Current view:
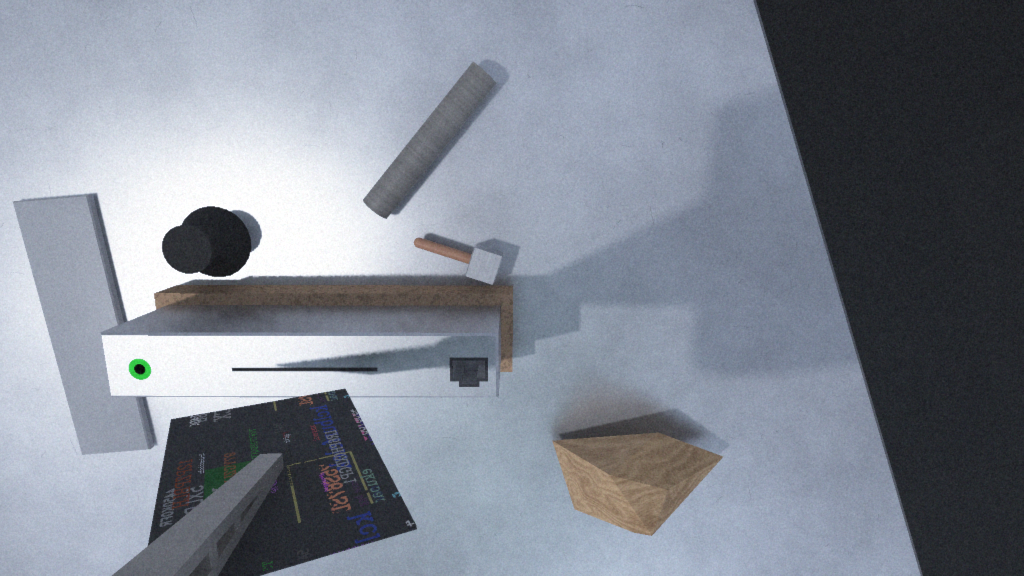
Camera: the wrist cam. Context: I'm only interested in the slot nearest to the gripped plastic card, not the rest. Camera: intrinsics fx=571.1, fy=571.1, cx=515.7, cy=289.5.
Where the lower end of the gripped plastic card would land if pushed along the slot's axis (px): (289, 378)
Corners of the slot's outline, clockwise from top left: (233, 367), (375, 367), (375, 371), (233, 371)
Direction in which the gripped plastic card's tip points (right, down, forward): [-0.45, -0.22, 0.87]
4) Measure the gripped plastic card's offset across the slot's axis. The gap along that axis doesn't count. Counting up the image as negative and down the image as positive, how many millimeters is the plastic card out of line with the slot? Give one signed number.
+4 mm
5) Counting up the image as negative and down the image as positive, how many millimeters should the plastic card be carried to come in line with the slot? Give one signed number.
-4 mm
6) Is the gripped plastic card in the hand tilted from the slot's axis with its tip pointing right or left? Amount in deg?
26° left
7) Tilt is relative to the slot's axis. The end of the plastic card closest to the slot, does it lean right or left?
It leans left.
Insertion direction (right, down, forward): [-0.01, -0.22, 0.98]
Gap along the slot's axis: 23 mm
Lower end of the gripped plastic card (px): (263, 403)
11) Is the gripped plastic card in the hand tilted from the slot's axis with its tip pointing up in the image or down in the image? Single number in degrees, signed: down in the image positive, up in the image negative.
-1
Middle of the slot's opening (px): (304, 369)
